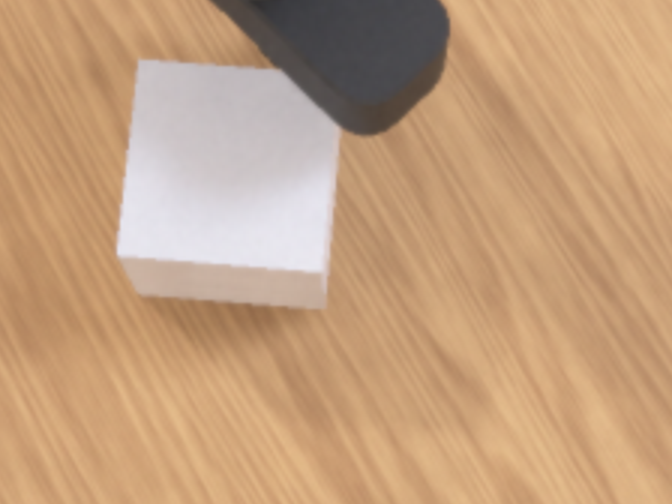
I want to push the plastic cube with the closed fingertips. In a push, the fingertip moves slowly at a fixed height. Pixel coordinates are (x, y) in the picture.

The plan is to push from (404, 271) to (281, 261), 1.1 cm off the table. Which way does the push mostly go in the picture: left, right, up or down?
left

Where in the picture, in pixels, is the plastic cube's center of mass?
(234, 188)

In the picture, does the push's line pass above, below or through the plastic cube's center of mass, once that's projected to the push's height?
Below it

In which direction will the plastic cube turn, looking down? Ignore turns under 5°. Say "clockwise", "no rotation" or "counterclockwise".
clockwise
